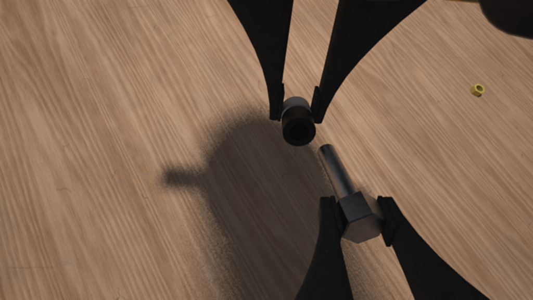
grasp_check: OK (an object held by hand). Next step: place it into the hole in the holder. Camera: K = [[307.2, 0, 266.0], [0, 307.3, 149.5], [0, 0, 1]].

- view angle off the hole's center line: 32°
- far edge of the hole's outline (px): (301, 140)
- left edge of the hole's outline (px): (289, 134)

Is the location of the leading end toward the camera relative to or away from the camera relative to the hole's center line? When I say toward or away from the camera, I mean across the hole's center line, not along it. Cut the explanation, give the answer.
away

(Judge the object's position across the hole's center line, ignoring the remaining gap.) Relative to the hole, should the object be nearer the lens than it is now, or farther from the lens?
Nearer
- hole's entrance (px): (299, 132)
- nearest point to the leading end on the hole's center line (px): (299, 133)
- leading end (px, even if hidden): (325, 150)
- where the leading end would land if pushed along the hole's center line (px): (325, 149)

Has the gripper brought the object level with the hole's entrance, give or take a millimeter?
yes

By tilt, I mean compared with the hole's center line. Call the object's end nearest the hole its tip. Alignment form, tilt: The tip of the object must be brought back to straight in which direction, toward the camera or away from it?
The tip must be brought back 6° away from the camera.

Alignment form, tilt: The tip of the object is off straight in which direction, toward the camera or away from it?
The tip is off straight by 6° toward the camera.

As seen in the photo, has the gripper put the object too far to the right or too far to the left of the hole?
It has put it too far to the right.

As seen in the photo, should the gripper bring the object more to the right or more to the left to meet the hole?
It should bring it more to the left.
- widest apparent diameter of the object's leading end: 15 px
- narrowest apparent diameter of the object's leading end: 11 px
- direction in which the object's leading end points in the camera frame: [-0.16, -0.61, 0.77]
